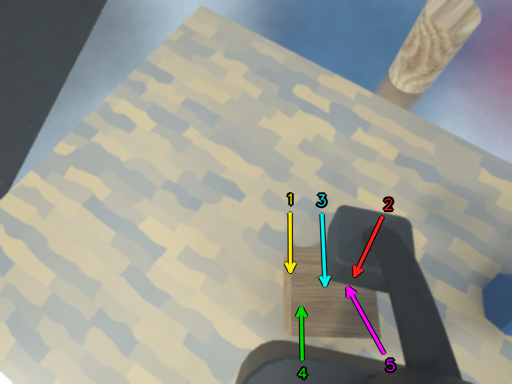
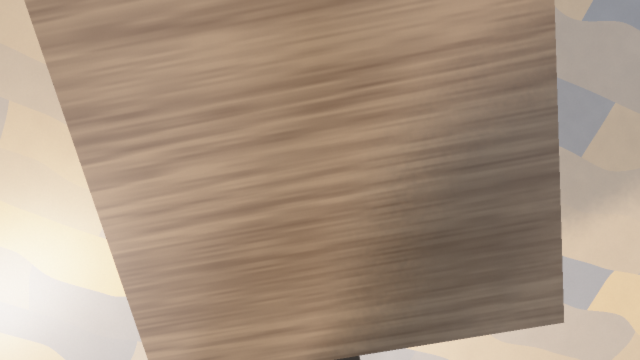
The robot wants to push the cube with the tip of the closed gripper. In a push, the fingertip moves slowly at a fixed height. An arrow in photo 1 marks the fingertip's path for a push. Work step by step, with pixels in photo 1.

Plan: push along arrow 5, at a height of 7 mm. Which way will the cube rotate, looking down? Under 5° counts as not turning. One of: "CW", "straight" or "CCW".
Center of mass: (324, 292)
Path: (383, 352) to (347, 288)
Looking along the push, its line passes 26 mm right of the center of mass.
Pushing on the right turns it counterclockwise.
Answer: CCW
